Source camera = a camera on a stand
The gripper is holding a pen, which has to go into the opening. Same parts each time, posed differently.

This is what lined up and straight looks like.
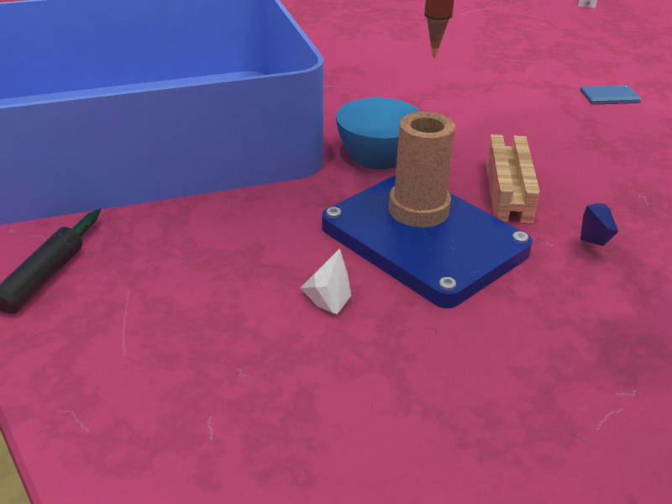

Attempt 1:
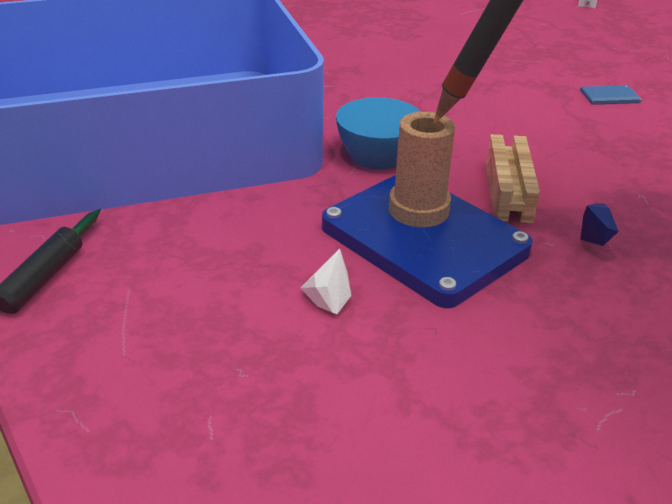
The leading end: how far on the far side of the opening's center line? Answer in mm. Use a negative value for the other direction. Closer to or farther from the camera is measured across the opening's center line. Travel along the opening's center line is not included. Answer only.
-1
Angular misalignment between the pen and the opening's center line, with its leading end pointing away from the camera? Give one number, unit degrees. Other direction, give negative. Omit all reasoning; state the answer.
4
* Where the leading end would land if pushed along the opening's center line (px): (434, 125)

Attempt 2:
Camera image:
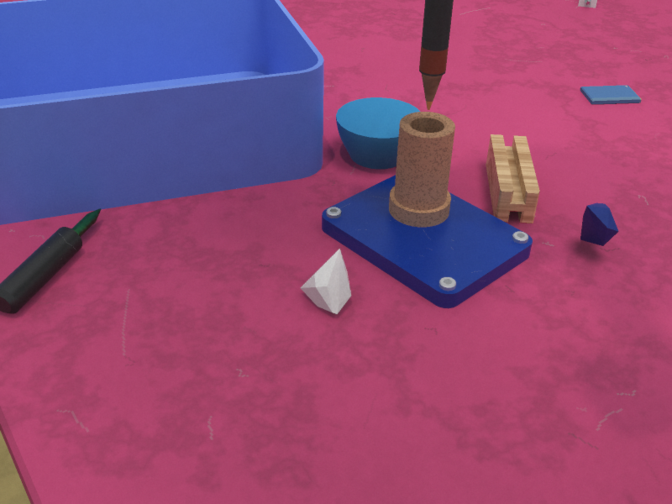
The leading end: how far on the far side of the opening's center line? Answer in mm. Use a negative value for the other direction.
1
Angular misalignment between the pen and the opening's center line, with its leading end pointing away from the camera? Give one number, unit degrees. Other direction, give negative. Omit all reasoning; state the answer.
0
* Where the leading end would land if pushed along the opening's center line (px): (427, 122)

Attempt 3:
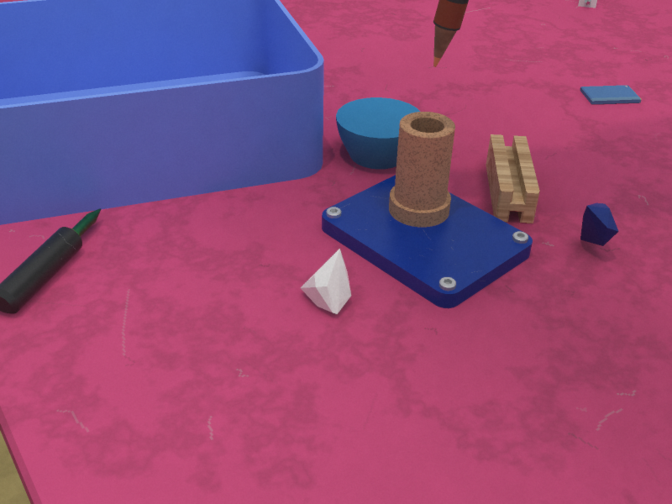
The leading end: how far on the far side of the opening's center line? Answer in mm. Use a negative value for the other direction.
-3
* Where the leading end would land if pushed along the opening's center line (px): (428, 127)

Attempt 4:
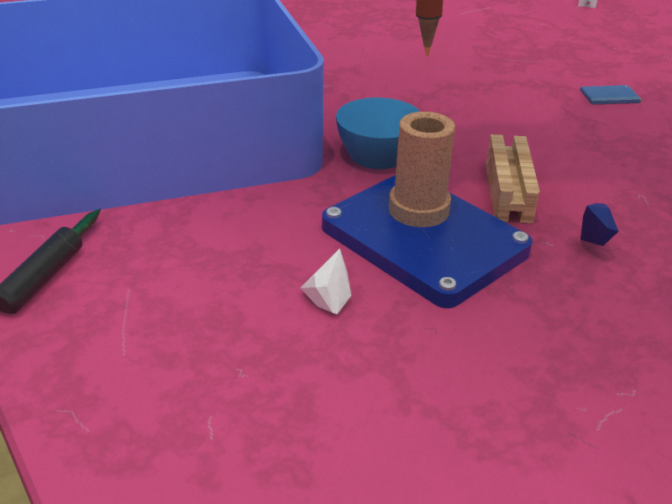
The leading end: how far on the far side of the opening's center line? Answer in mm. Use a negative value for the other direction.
16
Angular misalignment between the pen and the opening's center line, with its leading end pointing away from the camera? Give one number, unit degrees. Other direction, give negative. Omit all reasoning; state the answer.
-1
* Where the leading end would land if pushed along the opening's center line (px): (422, 106)

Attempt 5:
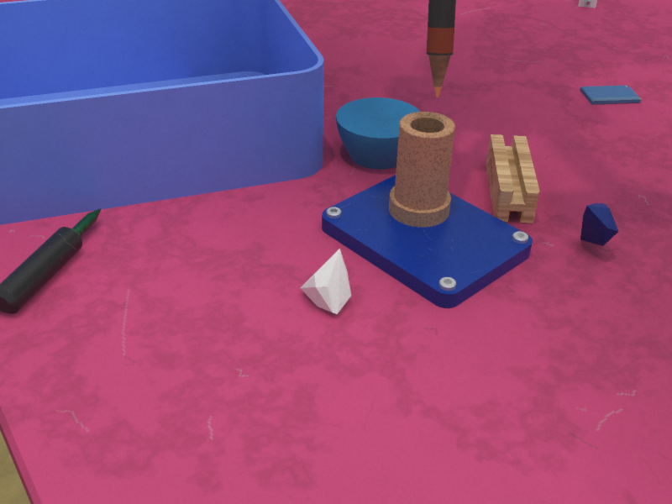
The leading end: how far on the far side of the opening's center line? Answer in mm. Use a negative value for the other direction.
1
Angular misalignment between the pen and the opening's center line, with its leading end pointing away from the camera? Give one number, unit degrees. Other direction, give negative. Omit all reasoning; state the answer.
-18
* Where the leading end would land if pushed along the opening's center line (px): (434, 123)

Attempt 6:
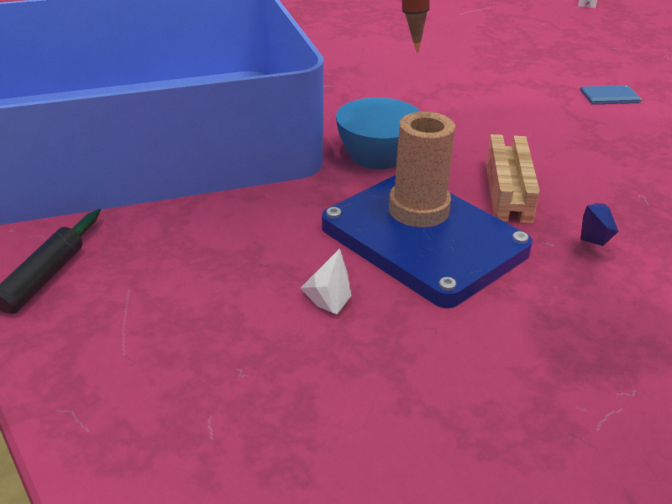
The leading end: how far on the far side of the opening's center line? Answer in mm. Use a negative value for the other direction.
5
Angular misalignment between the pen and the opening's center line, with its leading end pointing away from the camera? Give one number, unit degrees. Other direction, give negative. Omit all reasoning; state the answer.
-1
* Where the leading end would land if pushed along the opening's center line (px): (411, 117)
